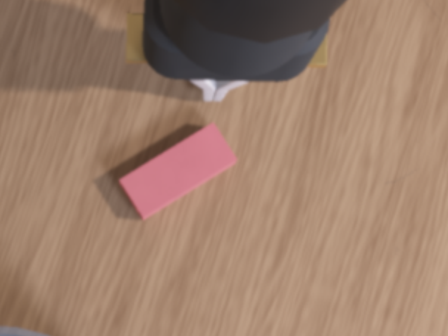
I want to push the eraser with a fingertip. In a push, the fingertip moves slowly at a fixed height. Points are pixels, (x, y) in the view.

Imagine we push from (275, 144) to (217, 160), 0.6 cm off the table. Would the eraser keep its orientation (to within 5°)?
Yes
